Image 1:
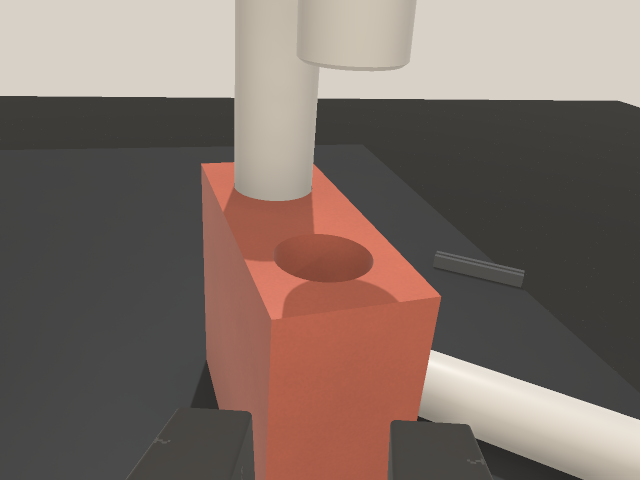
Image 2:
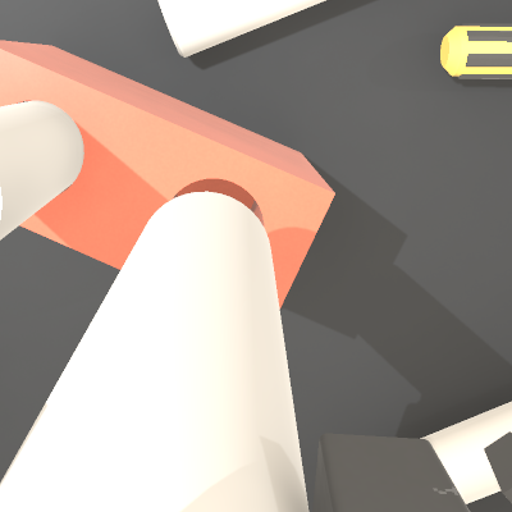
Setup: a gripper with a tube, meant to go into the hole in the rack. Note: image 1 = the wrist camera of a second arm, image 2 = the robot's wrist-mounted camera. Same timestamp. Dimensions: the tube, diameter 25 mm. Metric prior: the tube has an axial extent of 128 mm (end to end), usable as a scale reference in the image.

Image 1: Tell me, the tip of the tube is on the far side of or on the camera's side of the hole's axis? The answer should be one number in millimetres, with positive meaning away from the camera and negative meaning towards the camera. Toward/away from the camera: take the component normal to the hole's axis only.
4.2
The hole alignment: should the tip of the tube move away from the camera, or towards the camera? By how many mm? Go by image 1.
4.2 mm towards
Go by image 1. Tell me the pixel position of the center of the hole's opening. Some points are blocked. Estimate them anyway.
x=323, y=256
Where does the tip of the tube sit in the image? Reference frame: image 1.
x=352, y=62
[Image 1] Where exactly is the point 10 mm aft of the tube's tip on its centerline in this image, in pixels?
x=355, y=14
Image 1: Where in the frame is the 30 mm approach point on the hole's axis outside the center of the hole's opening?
x=332, y=141
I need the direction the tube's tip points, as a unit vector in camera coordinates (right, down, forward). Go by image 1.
[-0.05, 0.90, 0.44]
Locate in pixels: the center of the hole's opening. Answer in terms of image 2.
x=213, y=228
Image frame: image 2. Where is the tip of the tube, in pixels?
x=204, y=255
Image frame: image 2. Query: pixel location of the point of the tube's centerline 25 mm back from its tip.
x=196, y=296
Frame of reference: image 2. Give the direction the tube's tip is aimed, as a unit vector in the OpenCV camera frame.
[0.12, -0.17, 0.98]
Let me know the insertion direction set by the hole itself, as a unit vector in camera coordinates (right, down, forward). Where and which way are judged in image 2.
[0.10, -0.16, 0.98]
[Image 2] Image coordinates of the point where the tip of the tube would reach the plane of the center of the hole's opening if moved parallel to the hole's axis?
x=209, y=208
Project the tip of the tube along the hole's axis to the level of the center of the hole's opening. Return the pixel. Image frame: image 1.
x=335, y=249
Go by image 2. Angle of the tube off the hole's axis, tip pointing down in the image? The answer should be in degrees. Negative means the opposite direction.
-1
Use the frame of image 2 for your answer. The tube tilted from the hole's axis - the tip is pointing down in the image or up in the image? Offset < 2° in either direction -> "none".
none
